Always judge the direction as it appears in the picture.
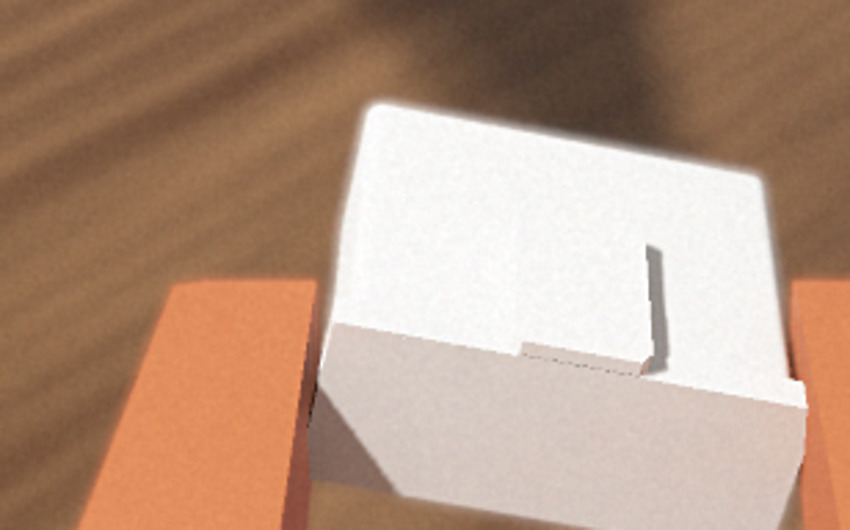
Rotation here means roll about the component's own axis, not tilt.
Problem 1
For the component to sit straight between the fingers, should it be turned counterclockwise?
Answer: Yes
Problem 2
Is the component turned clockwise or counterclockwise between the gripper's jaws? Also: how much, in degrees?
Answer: 13° clockwise
